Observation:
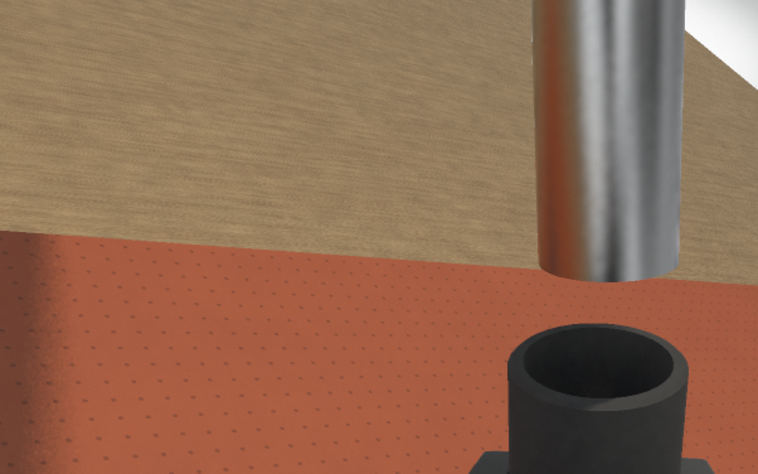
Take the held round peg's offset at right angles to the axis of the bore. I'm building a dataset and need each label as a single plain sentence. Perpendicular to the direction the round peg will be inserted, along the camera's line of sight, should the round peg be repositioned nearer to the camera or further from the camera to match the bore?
It should be repositioned further from the camera.
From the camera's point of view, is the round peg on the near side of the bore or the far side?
The near side.
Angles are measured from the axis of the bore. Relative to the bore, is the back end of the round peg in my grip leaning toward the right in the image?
No
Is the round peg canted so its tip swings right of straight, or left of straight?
Right
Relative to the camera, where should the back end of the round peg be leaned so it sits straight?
Toward the camera
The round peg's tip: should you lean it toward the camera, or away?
away
